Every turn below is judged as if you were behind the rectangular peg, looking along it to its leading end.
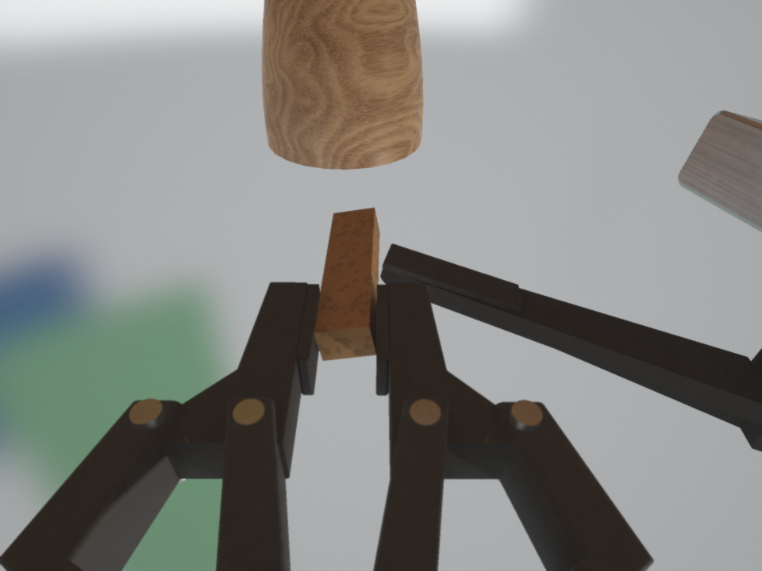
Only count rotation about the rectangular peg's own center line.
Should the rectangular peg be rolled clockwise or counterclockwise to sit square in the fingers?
Clockwise
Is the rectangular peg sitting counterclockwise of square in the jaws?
Yes
